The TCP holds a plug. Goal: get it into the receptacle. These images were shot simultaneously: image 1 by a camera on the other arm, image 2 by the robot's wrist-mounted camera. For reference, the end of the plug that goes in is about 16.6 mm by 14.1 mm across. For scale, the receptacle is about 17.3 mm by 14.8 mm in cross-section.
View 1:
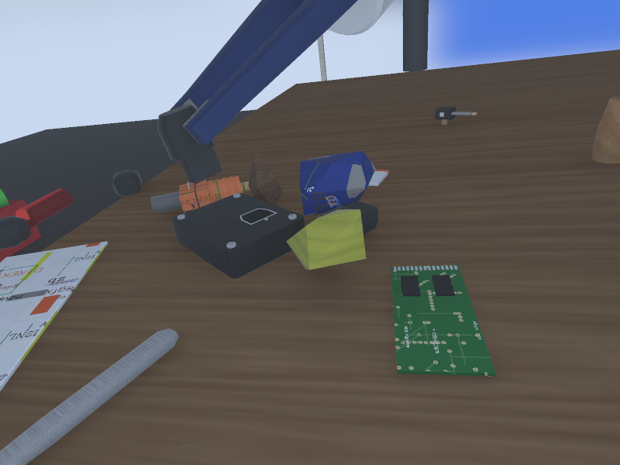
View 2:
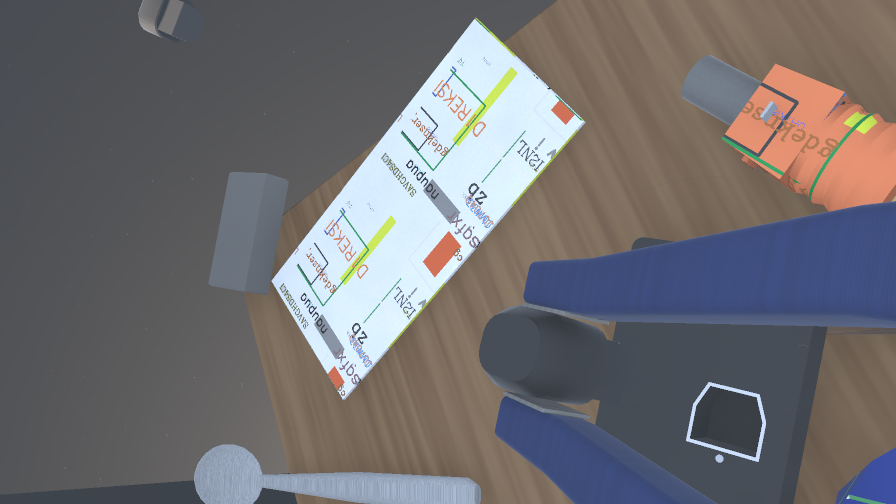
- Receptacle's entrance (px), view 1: (256, 215)
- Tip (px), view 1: (203, 175)
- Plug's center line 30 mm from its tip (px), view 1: (180, 121)
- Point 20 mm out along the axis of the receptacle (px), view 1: (250, 183)
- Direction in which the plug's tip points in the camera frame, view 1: [0.26, 0.84, 0.48]
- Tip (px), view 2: (599, 368)
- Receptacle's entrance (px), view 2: (727, 419)
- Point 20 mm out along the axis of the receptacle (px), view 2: (701, 419)
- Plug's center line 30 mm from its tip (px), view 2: (524, 350)
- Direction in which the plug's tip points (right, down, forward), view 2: [0.68, 0.23, 0.70]
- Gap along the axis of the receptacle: 31 mm
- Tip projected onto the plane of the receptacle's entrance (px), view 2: (647, 373)
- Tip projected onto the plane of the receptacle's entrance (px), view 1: (216, 227)

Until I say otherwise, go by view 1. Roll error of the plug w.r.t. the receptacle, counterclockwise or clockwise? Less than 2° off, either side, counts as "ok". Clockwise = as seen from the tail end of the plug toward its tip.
ok

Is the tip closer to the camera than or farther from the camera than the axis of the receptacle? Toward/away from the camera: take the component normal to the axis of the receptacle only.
Closer

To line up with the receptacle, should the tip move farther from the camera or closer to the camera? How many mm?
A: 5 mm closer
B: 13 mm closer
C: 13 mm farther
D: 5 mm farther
D

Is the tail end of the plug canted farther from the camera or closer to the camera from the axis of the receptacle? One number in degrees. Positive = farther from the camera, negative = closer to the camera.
-1

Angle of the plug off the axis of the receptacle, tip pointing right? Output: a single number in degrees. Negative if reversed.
9

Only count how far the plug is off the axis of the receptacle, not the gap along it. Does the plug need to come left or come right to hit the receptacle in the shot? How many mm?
Right, 24 mm

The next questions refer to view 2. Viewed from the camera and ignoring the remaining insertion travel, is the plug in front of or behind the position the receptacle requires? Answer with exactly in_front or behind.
behind
